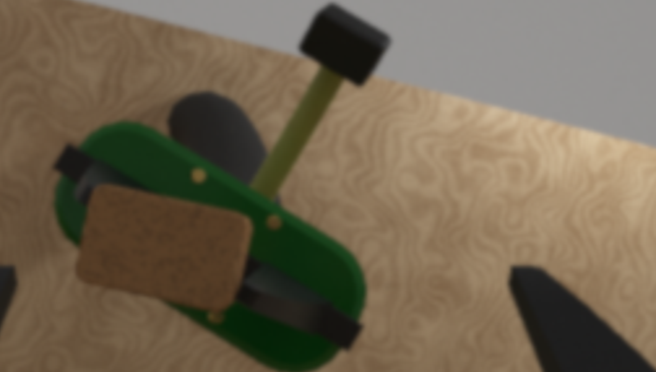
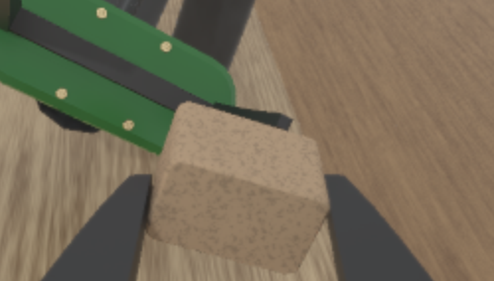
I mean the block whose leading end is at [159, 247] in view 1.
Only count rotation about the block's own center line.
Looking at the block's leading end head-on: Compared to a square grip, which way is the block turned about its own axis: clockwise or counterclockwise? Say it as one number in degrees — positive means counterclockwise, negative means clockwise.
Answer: 19.4
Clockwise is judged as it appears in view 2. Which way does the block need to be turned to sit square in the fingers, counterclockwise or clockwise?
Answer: counterclockwise
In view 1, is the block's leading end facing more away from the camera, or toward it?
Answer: toward
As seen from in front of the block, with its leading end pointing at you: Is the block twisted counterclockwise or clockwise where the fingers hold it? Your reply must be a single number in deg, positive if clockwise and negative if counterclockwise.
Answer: -19.4
